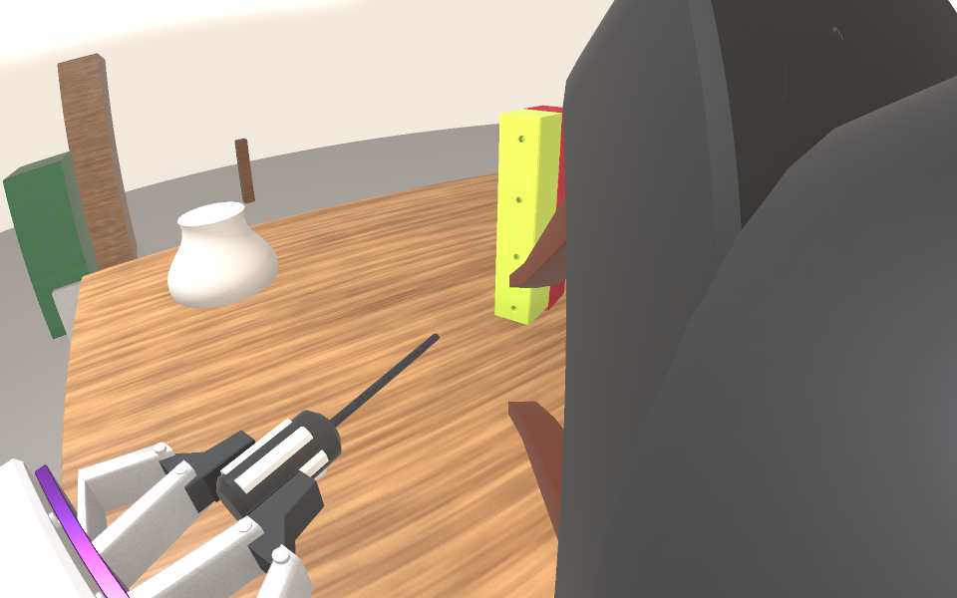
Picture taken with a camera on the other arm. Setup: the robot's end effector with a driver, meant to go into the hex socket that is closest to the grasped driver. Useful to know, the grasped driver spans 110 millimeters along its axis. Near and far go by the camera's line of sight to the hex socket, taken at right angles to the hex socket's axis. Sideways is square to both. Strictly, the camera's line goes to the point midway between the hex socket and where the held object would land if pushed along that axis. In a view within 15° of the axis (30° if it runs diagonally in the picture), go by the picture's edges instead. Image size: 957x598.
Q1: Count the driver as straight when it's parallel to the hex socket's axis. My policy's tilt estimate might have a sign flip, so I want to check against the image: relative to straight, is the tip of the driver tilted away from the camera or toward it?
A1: The tip is tilted toward the camera.

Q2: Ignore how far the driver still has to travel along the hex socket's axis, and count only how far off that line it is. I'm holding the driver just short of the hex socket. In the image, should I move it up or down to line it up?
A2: up

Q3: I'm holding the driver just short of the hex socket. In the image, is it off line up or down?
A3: down

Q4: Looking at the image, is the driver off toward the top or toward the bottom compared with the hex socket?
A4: It's off toward the bottom of the image.
